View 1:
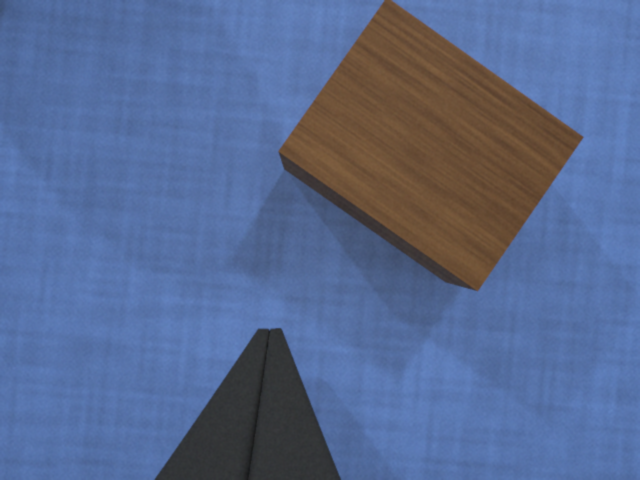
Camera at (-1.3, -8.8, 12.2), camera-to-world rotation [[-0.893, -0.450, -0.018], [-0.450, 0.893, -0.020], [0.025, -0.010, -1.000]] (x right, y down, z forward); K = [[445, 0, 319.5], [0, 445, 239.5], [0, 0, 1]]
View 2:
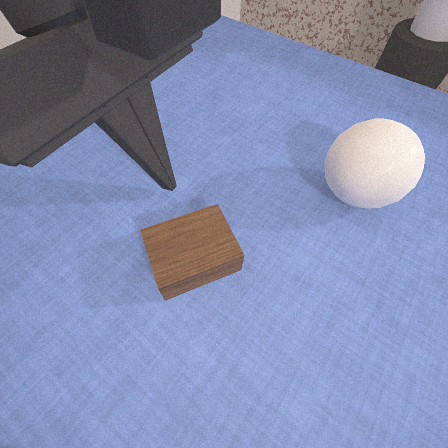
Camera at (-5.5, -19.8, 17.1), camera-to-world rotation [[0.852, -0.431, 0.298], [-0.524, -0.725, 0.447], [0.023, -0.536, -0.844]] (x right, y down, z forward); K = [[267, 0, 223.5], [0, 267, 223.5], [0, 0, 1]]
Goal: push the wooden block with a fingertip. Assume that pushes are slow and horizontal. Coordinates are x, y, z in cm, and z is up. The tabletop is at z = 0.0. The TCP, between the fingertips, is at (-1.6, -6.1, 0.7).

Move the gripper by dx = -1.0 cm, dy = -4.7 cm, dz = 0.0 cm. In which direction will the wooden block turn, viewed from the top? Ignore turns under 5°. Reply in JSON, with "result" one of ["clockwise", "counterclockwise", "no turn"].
{"result": "no turn"}
